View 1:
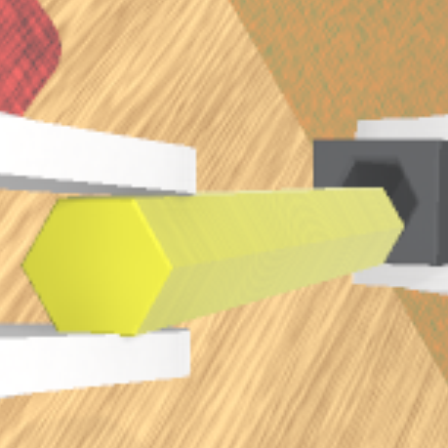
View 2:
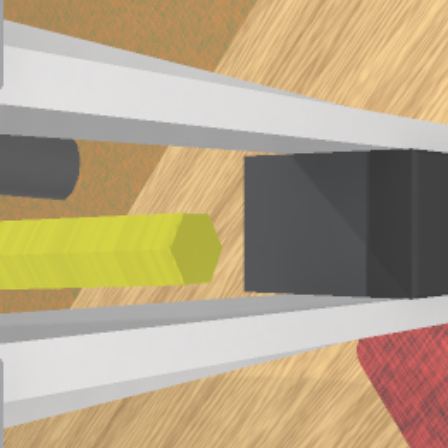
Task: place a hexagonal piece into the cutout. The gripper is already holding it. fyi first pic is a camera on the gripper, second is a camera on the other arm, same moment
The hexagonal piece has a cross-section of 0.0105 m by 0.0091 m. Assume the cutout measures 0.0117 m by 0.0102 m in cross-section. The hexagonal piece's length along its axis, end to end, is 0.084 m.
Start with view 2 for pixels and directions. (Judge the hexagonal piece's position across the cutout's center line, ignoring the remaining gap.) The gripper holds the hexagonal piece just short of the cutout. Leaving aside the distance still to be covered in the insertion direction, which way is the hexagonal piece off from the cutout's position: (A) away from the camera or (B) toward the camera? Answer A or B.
B
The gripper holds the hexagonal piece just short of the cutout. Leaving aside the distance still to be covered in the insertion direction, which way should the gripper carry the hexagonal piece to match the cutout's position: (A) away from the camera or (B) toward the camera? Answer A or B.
A
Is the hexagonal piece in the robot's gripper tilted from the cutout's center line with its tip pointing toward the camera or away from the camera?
away
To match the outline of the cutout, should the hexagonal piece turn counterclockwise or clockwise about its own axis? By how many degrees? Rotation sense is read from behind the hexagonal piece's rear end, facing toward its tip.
1° clockwise
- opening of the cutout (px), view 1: [373, 201]
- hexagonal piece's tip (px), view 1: [361, 225]
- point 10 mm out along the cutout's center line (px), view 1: [338, 199]
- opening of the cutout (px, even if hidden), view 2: [298, 224]
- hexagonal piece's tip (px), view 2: [197, 248]
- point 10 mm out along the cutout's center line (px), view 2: [241, 224]
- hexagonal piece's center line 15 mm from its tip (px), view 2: [97, 252]
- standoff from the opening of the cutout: 12.8 mm
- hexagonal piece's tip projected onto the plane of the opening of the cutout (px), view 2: [270, 249]
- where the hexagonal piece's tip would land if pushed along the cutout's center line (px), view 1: [404, 226]
